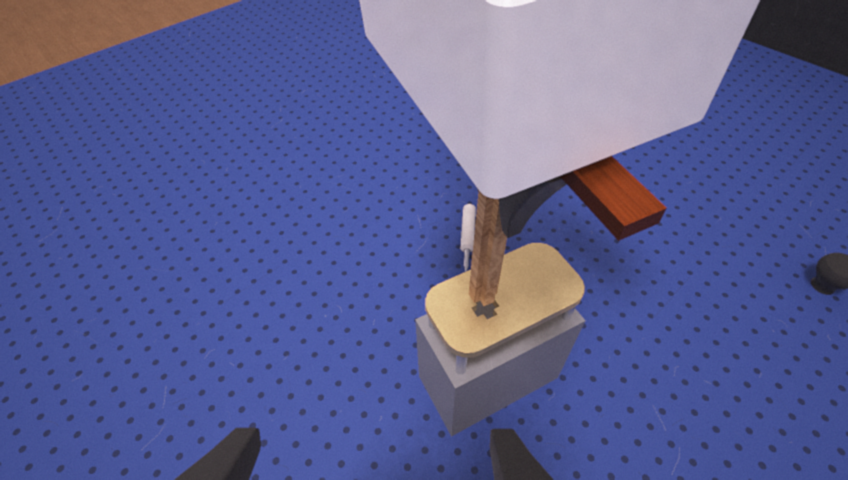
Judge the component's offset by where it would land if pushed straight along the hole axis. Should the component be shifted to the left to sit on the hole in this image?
No
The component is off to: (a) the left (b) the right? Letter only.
a
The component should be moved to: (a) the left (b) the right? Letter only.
b
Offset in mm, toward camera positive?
-2.1 mm
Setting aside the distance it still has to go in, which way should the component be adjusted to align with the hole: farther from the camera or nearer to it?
Nearer
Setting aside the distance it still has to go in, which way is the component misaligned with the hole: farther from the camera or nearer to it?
Farther
